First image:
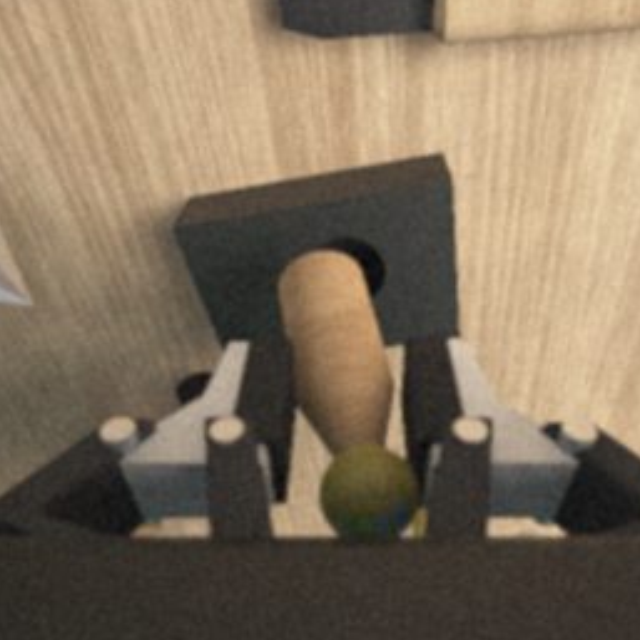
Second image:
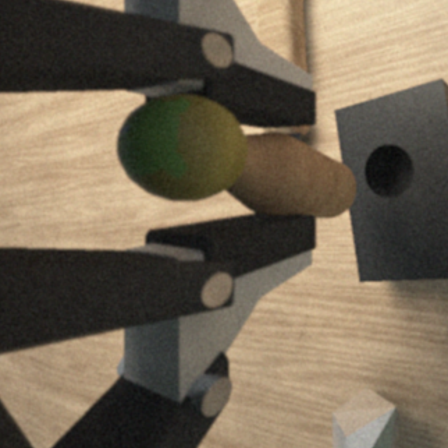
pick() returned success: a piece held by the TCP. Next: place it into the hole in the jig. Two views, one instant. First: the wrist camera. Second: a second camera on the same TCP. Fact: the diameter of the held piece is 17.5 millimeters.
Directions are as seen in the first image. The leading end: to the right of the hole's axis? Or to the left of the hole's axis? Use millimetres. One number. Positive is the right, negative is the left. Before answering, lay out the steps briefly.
Leading end at (320, 284), hole at (347, 273)
Gap along the axis ≈ 21.6 mm
Pushed straight in, it lands at (324, 237)
Its miss has a component of 24.2 px to the left
Scale that way ≈ 4.13 px/mm
Offset = 24.2 / 4.13 = 5.9 mm
Answer: -5.9
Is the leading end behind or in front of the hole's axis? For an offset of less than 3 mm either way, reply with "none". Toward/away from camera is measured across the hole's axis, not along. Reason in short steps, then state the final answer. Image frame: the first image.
The first image: leading end at (320, 284), hole at (347, 273)
The second image: leading end at (329, 189), hole at (388, 171)
Let g be the gap along the axis, d the offset away from the first image's camera, and s the offset to the right in the first image
s ≈ -5.9 mm
In the first image it looks 2.2 mm out along the axis: 0.49 g + 0.87 d + 0.04 s = 2.2
In the second image it looks 17.9 mm out along the axis: 0.42 g - 0.91 d - 0.05 s = 17.9
Solving: g = 21.6 mm, d = -9.4 mm
Answer: In front
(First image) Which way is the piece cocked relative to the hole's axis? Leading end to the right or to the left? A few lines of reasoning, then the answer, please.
Leading end at (320, 284)
50 mm back along its center line: (369, 498)
If it were straight, that would be at (307, 468)
The difference has a component of 64.4 px to the right
At about 6.77 px/mm, that's 64.4 / 6.77 = 9.5 mm
Its rear end leans asin(9.5 / 50) = 11° that way, so its leading end points to the left
Answer: Left
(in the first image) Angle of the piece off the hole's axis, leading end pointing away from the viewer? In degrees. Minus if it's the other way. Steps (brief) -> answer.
If it were straight, the piece would be seen about 31° from end-on
It's seen about 42° from end-on
Its rear end leans 42 - 31 = 11° away from the viewer, so its leading end points toward the viewer
Answer: -11
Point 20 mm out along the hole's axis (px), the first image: (346, 318)
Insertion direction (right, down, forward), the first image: [0.00, -0.68, 0.73]
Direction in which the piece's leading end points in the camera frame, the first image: [-0.18, -0.79, 0.58]
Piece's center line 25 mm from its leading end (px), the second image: (282, 175)
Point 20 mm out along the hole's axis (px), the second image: (360, 171)
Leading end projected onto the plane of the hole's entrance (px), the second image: (364, 186)
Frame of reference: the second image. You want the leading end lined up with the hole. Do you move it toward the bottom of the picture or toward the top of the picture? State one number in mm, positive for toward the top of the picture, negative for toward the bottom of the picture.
4.8
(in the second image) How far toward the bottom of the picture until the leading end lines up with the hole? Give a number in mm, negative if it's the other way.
-4.8
